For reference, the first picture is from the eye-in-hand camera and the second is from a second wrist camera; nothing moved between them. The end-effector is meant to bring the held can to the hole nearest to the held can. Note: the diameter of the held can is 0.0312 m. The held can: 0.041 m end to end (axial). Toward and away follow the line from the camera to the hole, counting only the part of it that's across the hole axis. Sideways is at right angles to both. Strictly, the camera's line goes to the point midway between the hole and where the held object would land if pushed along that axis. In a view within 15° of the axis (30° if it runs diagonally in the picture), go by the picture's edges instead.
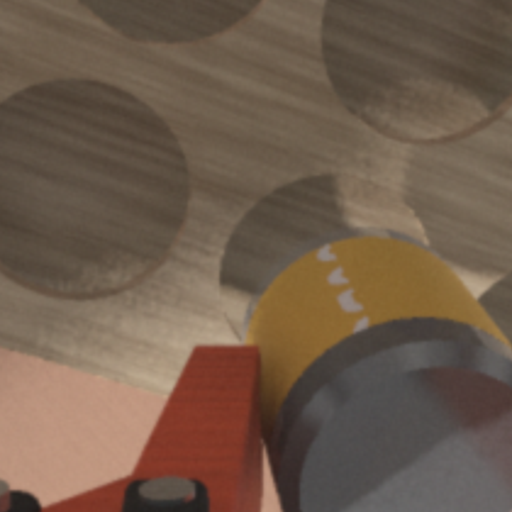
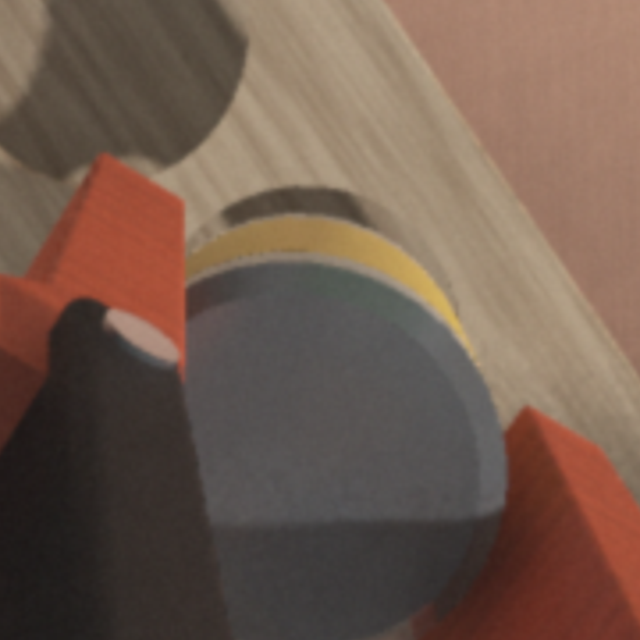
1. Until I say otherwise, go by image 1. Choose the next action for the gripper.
It's lined up and straight, so push it straight in.
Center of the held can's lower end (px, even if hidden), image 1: [353, 332]
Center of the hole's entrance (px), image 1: [326, 279]
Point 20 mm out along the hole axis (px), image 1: [351, 330]
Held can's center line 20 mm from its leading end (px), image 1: [384, 395]
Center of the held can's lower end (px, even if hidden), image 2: [298, 375]
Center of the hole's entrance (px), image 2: [304, 339]
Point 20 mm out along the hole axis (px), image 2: [300, 371]
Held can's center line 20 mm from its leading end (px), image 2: [294, 418]
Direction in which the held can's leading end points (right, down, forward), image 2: [0.13, -0.15, 0.98]
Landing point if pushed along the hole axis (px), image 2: [302, 341]
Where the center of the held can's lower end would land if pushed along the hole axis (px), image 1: [326, 277]
